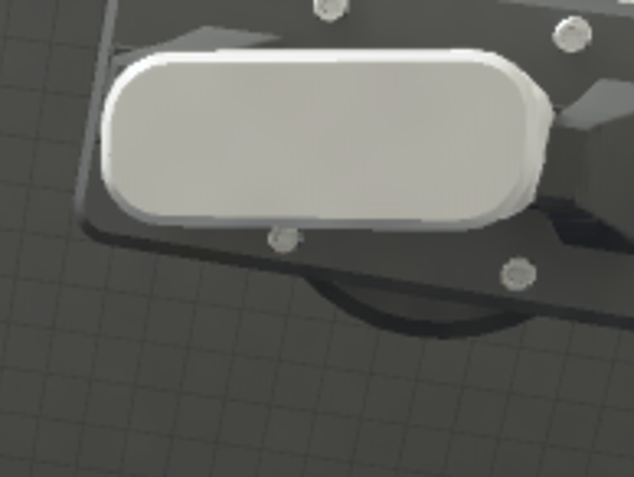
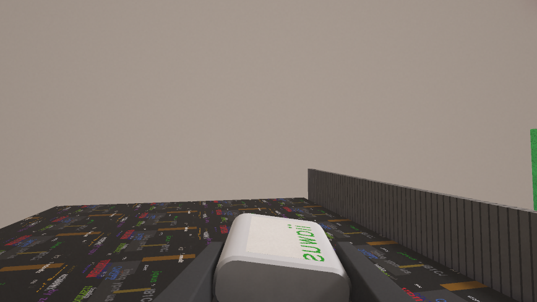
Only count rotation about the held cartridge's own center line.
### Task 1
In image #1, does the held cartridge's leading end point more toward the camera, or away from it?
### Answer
toward

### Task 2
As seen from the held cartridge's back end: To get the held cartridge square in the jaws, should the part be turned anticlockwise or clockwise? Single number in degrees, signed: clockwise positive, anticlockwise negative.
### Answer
-8

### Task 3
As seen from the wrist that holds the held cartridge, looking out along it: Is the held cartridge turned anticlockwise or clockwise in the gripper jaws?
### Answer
clockwise

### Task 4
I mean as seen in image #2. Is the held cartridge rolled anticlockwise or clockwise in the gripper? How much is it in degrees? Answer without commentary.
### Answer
clockwise, 8 degrees

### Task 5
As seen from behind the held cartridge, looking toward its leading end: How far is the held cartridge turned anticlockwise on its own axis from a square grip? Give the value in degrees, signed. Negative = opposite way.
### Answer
-8
